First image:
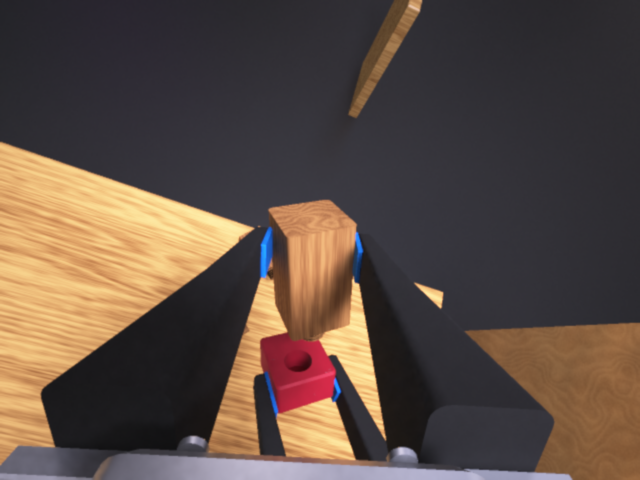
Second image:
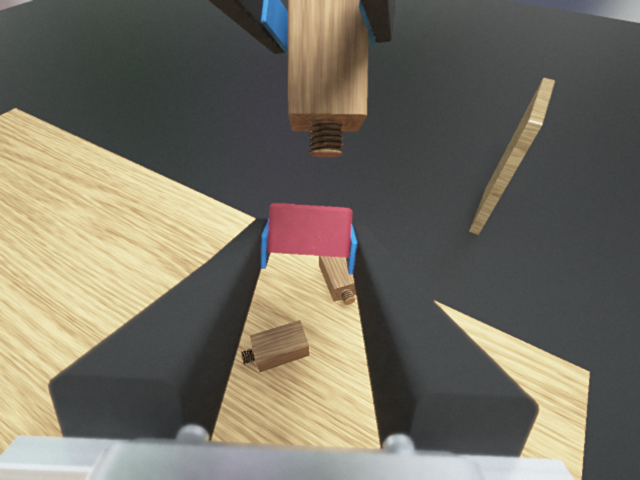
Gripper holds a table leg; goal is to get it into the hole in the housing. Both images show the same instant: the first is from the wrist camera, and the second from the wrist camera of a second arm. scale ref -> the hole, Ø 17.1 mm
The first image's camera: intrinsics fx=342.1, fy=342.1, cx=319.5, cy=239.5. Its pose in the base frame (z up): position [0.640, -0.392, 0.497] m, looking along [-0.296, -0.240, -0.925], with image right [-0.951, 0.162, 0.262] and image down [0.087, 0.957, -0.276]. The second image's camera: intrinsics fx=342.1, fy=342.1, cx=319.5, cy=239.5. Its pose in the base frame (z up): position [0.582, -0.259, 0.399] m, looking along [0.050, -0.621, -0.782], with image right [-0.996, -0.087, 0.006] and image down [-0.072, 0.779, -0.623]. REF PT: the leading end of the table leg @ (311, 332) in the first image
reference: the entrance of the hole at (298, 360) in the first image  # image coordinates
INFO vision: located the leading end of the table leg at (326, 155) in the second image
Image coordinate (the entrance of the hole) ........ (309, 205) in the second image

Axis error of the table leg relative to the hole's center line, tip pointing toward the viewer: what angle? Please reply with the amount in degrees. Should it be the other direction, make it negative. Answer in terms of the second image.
+0.7
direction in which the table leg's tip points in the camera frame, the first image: [-0.01, 0.87, 0.49]
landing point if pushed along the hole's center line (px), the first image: (309, 361)
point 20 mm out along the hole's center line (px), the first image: (299, 336)
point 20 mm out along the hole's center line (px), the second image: (312, 163)
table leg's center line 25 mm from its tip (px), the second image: (326, 99)
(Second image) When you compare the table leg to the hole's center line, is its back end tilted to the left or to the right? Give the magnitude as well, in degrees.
3.4° left
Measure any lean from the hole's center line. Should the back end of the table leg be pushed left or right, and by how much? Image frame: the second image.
Right, 3.4°
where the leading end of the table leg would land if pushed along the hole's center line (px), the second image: (322, 206)
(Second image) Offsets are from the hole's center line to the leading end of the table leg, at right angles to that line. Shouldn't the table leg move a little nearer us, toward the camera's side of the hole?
No
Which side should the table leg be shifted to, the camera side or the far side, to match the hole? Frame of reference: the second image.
The far side, 3 mm.
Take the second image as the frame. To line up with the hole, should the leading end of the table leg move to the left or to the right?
left
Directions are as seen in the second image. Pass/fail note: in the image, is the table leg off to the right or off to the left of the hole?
Off to the right
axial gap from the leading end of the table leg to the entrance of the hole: 24 mm
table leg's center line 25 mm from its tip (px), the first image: (311, 297)
